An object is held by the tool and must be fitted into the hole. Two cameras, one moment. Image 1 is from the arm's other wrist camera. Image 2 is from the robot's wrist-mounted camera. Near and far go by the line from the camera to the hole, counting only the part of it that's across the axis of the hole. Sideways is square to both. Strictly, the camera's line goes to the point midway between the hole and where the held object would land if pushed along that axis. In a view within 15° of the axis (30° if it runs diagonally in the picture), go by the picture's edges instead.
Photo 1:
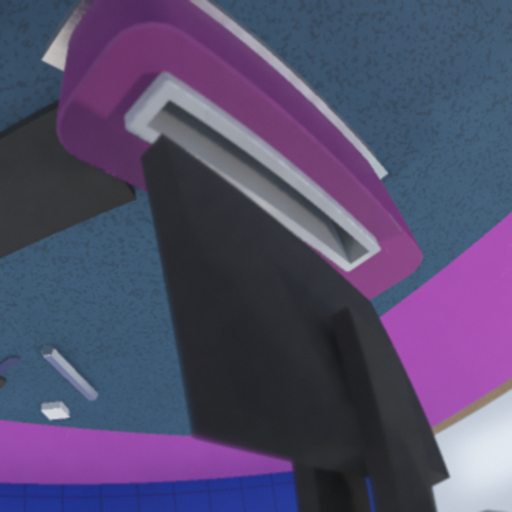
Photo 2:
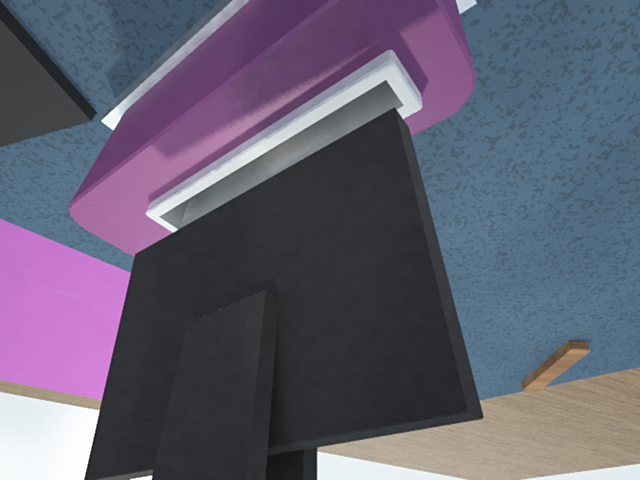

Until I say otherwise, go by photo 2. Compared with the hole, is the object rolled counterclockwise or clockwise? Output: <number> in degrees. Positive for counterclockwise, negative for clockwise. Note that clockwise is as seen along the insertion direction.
-2
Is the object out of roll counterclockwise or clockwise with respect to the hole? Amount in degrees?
Clockwise, 2 deg
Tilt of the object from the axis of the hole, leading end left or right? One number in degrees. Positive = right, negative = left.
-8
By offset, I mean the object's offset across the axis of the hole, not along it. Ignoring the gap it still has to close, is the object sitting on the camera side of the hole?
Yes
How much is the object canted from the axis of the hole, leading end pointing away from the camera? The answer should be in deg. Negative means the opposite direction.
-1
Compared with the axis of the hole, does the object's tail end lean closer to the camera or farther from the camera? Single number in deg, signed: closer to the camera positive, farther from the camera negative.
-1
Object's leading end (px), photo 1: (285, 242)
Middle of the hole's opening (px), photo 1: (284, 198)
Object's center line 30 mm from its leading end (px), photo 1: (341, 365)
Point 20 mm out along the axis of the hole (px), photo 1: (312, 268)
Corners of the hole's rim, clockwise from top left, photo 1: (169, 99), (369, 251), (350, 264), (145, 125)
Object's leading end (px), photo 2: (250, 200)
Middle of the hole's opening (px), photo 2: (260, 170)
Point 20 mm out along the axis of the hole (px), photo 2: (244, 238)
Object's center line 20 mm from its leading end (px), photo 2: (245, 285)
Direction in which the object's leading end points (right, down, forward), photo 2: [-0.05, -0.82, 0.56]
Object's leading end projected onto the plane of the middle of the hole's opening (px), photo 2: (260, 159)
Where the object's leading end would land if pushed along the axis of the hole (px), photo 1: (269, 200)
